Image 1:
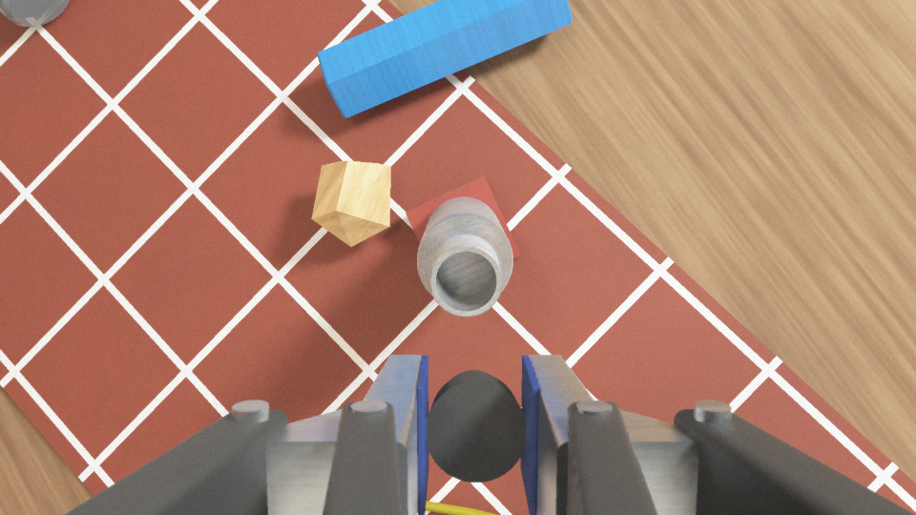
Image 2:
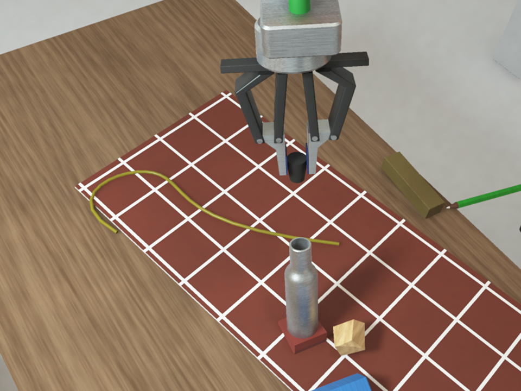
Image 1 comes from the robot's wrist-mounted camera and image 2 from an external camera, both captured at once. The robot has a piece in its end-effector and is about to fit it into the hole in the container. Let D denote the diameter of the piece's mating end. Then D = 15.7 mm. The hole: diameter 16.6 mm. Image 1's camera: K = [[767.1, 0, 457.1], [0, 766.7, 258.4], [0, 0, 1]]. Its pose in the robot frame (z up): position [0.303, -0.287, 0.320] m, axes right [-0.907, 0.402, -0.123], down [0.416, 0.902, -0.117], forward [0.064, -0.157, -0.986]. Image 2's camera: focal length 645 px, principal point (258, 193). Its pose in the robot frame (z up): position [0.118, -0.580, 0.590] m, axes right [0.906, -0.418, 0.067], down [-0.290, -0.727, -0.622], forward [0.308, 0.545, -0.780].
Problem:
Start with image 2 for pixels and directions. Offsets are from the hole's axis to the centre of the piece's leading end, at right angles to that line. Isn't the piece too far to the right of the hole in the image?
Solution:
No
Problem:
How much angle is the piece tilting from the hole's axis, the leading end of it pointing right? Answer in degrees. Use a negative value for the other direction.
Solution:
0
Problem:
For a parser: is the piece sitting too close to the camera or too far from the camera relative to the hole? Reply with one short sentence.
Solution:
It is too far from the camera.
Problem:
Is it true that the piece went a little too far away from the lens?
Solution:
Yes
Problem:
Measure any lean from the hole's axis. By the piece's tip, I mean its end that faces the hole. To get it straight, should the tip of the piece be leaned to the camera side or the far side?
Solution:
Lean it 7° to the camera side.
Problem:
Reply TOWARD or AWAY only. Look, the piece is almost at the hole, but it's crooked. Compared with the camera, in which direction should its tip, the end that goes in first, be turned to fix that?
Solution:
TOWARD
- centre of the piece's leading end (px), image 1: (473, 402)
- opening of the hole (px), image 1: (466, 281)
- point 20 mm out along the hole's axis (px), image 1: (467, 296)
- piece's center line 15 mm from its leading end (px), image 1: (475, 421)
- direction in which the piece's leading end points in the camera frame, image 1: [0.00, -0.03, 1.00]
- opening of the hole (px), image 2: (300, 244)
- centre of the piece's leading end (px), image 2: (297, 178)
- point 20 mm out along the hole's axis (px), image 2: (299, 226)
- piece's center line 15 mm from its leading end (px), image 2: (296, 164)
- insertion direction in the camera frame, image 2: [0.06, 0.81, 0.59]
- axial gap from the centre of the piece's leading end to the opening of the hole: 63.7 mm
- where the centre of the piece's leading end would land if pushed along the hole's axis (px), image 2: (298, 235)
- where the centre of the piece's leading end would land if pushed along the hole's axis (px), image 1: (468, 324)
